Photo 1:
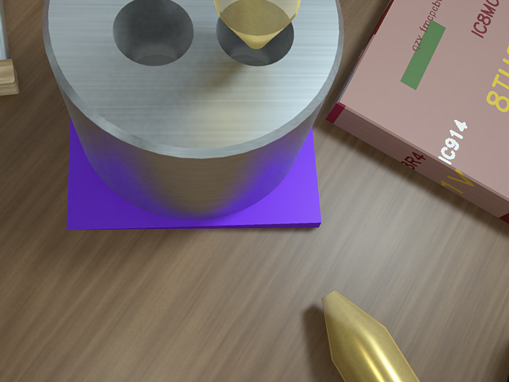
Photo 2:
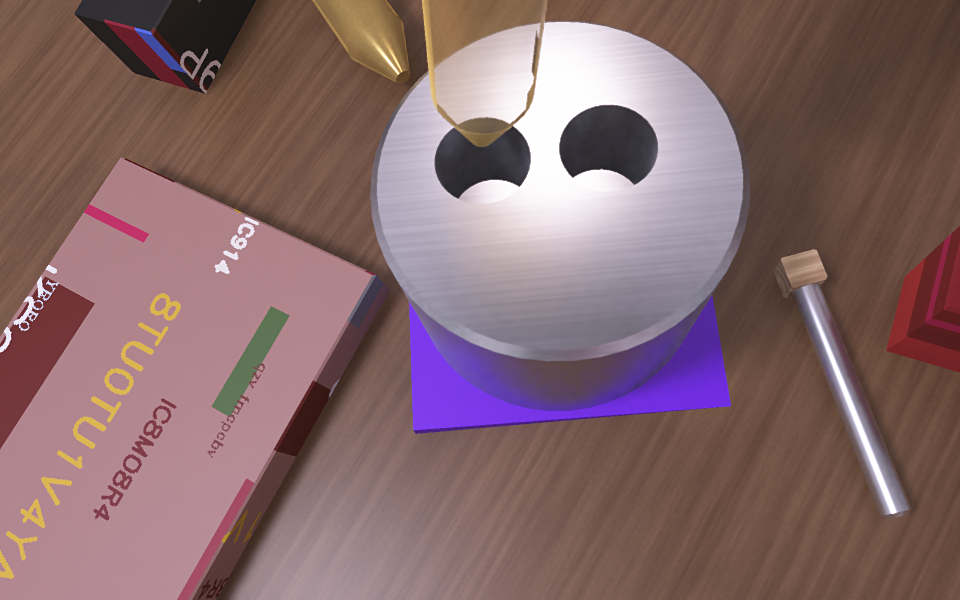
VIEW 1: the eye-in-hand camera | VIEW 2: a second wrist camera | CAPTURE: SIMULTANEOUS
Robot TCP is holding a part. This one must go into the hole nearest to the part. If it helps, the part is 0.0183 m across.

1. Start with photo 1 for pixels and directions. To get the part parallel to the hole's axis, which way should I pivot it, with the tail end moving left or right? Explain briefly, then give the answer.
Tip at [256, 40]
10 mm back along its center line: [256, 16]
If it were straight, that would be at [261, 16]
The difference has a component of 4.5 px left
At about 4.51 px/mm, that's 4.5 / 4.51 = 1.0 mm
Its tail end leans asin(1.0 / 10) = 6° that way, so its tip points right
Final answer: Right

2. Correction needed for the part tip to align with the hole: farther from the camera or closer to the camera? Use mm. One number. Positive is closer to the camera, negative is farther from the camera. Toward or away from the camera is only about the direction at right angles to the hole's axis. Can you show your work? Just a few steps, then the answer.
Photo 1: tip at [256, 40], hole at [255, 31]
Photo 2: tip at [481, 136], hole at [482, 159]
Let g be the gap along the axis, d the offset away from photo 1's camera, and s the offset to the right in photo 1
s ≈ 0.7 mm
In photo 1 it looks -2.0 mm out along the axis: 0.55 g + 0.83 d = -2.0
In photo 2 it looks 4.3 mm out along the axis: 0.49 g - 0.82 d + 0.29 s = 4.3
Solving: g = 2.1 mm, d = -3.8 mm
Final answer: -3.8

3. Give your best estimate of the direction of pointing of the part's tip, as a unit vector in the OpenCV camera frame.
[-0.01, 0.32, 0.95]

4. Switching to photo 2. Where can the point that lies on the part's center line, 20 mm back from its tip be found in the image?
[483, 75]

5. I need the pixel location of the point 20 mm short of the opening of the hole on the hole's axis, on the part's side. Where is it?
[472, 102]

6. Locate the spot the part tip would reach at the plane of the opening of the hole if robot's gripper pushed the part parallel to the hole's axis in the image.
[482, 142]

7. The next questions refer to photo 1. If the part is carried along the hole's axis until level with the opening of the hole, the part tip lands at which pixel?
[255, 45]
